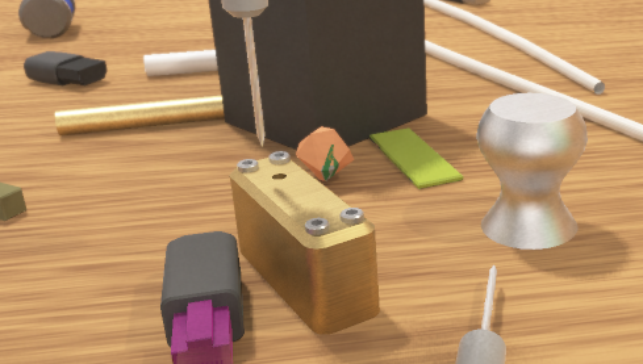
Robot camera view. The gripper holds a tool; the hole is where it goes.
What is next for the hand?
Move the tool 3.3 mm right and 1.5 mm to the far side. Then slide it straight in.
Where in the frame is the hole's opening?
(279, 176)
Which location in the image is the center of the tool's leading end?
(262, 146)
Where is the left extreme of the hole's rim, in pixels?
(271, 177)
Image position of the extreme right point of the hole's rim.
(286, 175)
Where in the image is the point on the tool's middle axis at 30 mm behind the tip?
(248, 27)
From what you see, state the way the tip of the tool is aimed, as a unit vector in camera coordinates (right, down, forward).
[0.00, 0.90, 0.43]
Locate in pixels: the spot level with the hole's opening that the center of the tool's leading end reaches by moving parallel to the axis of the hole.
(266, 180)
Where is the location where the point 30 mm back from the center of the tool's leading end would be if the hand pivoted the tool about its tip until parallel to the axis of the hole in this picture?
(248, 27)
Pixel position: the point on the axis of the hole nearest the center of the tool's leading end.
(275, 142)
